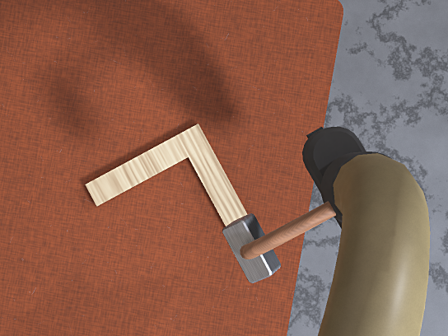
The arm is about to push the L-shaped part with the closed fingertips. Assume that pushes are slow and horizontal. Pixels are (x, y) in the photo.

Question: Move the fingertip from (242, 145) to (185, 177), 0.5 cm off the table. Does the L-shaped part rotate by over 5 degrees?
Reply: No.
